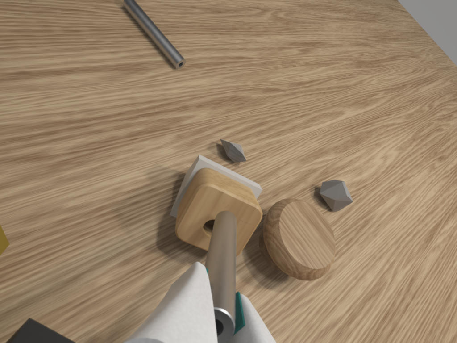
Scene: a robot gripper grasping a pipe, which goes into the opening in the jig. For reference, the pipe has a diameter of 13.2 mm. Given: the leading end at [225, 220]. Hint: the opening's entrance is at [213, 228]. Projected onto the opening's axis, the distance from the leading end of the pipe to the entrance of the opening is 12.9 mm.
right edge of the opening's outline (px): [223, 227]
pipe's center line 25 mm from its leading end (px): [223, 237]
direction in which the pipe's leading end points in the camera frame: [0.03, -0.18, 0.98]
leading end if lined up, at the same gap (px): [214, 239]
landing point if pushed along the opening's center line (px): [223, 211]

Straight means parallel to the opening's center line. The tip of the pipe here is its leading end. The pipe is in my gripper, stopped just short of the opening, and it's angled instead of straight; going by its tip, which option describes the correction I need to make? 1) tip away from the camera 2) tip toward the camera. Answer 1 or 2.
2

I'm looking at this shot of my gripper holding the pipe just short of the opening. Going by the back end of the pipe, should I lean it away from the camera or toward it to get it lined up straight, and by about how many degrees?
Away from the camera, 8°

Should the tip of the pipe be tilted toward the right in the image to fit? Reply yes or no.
no

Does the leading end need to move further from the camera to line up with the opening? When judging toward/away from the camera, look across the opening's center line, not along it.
yes

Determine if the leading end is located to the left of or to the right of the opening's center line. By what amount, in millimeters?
8.5 mm right
